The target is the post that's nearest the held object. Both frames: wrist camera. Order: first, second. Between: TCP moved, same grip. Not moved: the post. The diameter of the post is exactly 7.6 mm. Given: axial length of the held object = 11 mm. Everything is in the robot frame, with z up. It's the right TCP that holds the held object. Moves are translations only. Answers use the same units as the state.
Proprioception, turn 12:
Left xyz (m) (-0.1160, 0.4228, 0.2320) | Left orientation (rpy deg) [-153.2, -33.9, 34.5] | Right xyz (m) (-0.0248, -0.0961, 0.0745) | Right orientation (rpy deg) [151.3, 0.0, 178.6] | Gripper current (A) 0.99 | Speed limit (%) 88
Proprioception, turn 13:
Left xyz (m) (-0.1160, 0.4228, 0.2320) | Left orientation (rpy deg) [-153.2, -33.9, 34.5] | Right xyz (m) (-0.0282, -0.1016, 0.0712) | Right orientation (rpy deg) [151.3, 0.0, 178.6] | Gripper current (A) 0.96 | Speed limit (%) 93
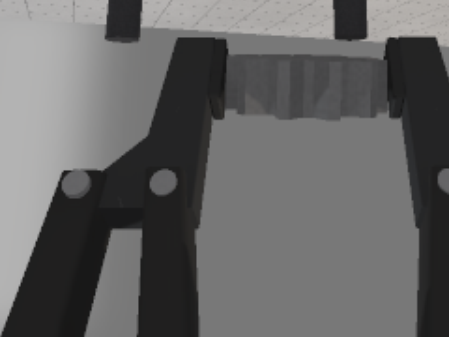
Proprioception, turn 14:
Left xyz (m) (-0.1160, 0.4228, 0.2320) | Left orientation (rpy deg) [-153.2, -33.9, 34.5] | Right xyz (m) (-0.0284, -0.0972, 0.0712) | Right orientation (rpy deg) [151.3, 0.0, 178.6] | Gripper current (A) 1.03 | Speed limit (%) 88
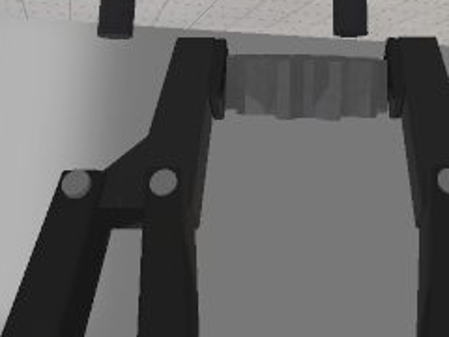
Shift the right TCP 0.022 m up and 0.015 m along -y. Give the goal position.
(-0.0284, -0.1122, 0.0932)
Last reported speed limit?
88%
